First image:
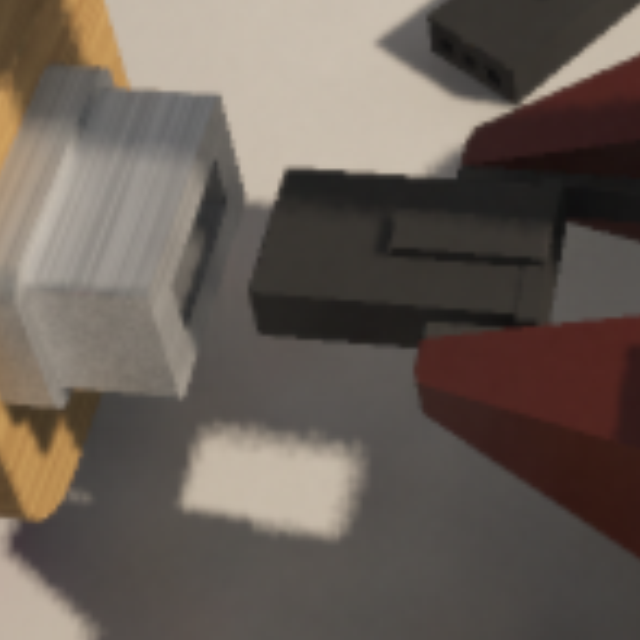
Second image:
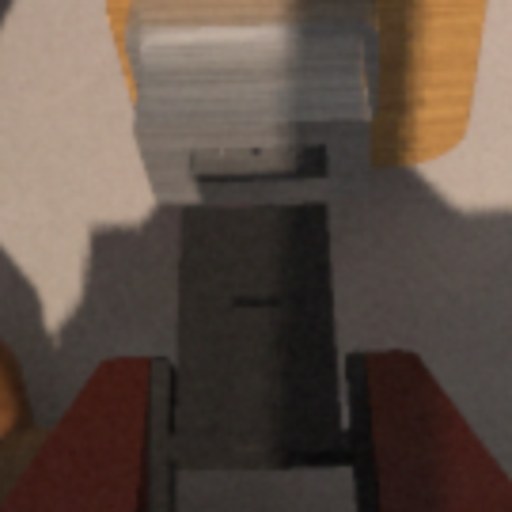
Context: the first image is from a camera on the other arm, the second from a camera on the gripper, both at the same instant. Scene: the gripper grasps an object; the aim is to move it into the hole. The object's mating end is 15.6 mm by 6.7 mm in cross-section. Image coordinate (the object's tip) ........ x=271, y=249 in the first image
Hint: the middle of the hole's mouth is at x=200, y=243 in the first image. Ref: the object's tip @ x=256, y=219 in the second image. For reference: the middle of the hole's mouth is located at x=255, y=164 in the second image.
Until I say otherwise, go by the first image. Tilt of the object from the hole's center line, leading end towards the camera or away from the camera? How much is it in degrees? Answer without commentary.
0°
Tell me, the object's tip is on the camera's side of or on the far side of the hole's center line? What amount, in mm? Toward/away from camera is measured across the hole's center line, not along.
0.0 mm
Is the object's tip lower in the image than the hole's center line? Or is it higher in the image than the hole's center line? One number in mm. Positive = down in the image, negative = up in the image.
0.0
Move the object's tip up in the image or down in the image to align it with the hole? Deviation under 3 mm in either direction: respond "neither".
neither
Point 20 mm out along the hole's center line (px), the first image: x=399, y=259
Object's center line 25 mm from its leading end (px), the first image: x=524, y=269
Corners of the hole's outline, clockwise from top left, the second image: x=180, y=149, x=326, y=144, x=328, y=178, x=189, y=182
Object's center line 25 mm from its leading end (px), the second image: x=261, y=435
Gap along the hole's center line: 7.1 mm
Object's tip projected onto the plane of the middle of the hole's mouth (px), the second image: x=255, y=164
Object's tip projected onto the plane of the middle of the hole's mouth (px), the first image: x=200, y=243
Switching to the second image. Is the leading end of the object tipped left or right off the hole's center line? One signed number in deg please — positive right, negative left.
0
